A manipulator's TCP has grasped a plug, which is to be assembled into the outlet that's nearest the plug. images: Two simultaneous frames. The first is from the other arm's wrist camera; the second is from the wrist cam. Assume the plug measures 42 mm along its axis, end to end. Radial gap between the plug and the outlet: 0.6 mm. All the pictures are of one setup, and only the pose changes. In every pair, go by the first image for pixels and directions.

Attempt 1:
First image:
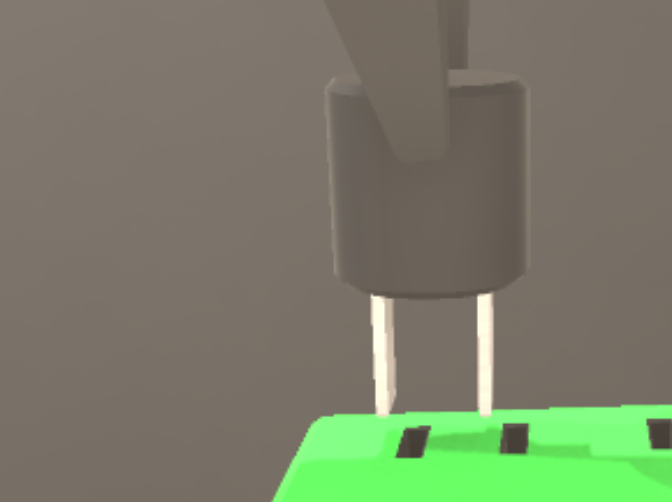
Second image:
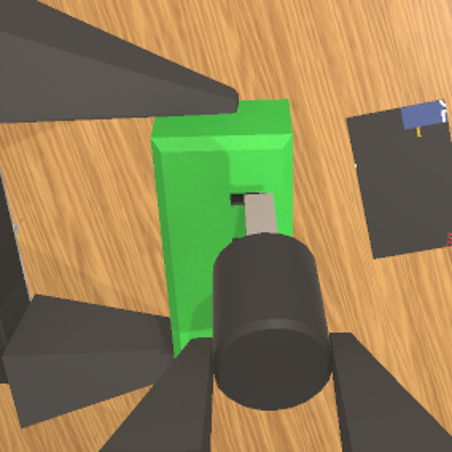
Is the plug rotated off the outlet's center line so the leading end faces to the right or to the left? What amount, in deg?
3° left

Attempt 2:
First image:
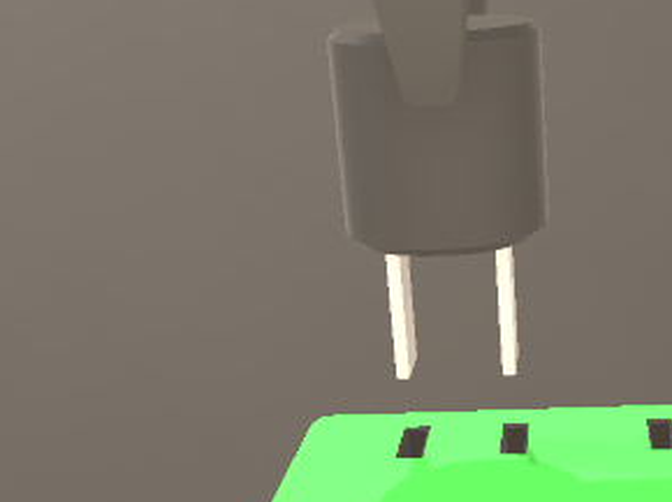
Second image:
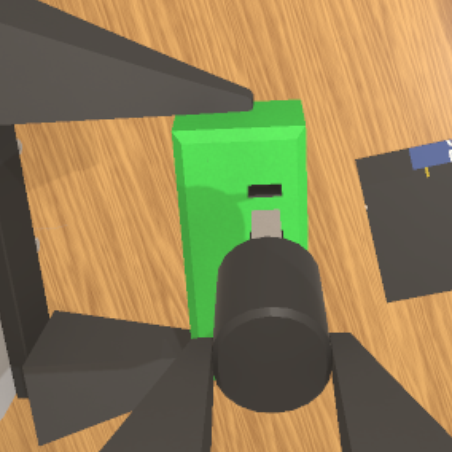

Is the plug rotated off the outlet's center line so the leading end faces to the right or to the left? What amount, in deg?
0°

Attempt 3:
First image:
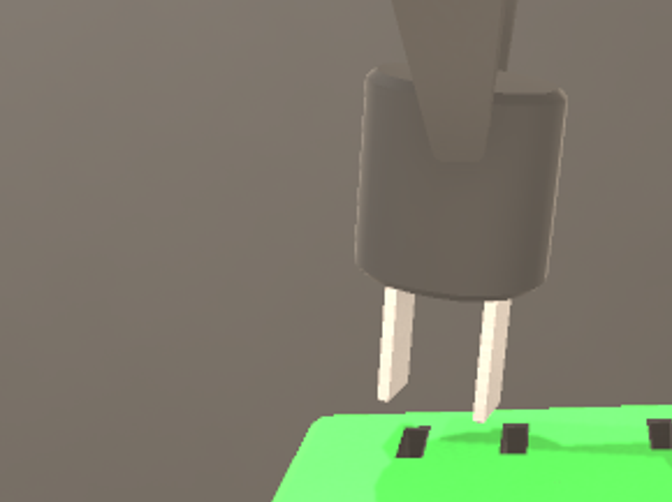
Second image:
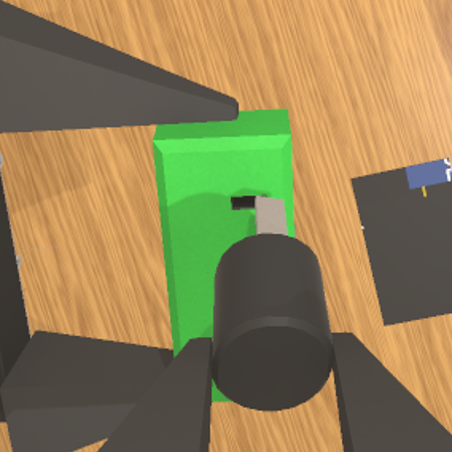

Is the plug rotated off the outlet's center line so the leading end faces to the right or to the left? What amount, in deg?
9° left

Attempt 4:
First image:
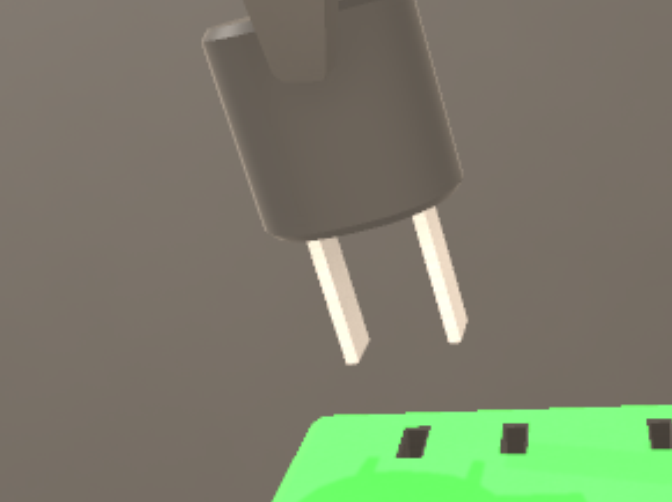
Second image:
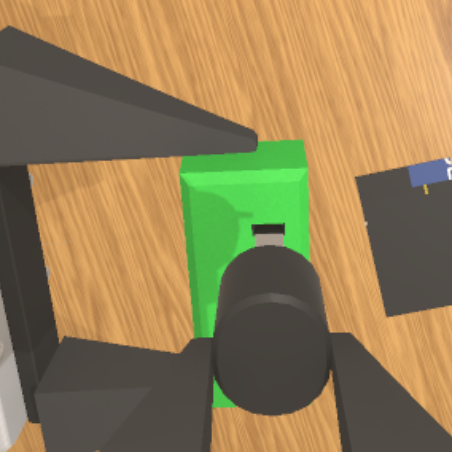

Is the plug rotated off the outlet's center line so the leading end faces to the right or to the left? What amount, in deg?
11° right

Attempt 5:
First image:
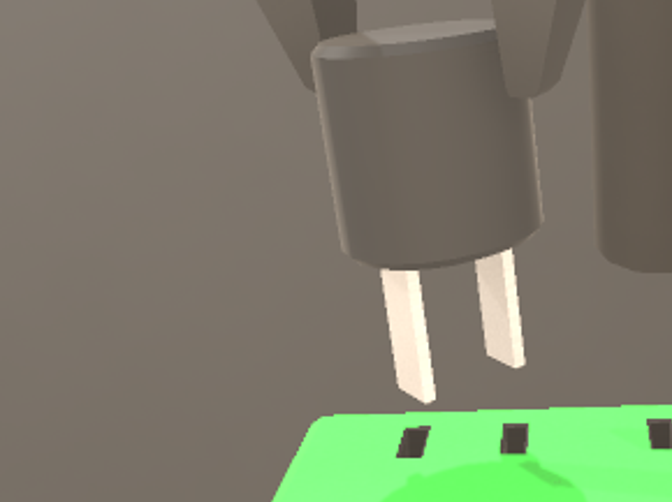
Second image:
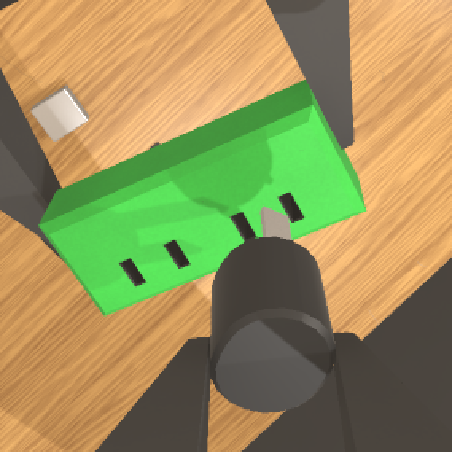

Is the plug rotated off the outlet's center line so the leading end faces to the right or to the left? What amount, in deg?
3° right

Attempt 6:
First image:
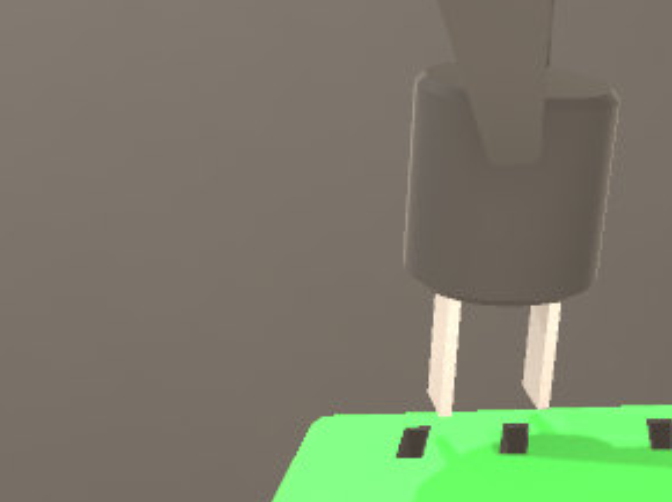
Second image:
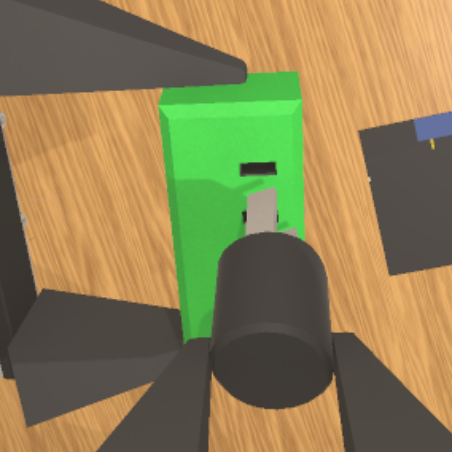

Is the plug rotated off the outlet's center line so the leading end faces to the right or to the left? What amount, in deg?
8° left
